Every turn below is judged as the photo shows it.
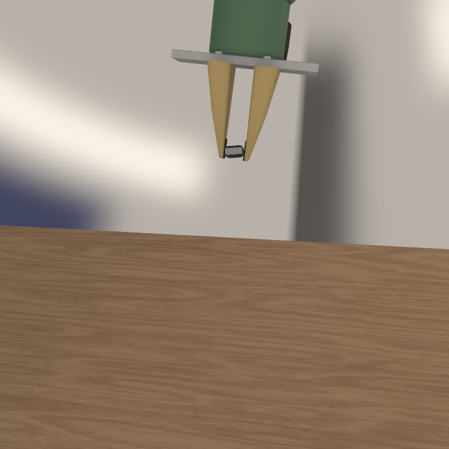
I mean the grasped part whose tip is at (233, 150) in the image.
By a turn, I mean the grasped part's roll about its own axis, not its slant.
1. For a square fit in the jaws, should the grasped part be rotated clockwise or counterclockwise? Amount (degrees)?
Clockwise, 11°
